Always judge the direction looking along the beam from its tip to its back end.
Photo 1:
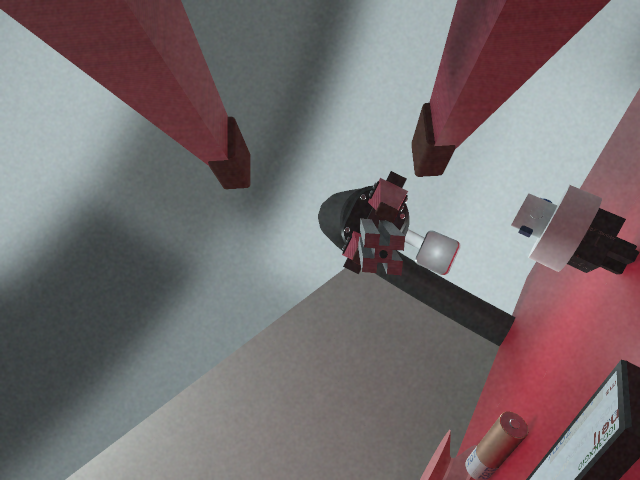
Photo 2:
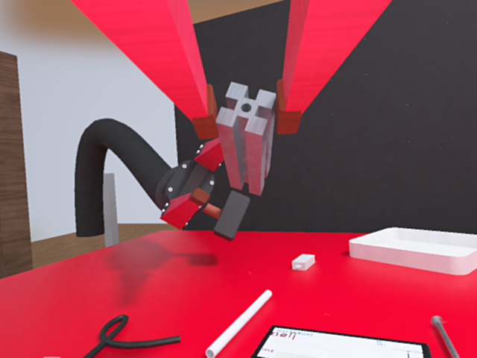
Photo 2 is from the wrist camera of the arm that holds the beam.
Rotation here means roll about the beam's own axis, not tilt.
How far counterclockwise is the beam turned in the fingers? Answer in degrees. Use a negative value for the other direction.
21
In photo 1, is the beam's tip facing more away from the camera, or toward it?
toward
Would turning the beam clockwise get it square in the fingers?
yes
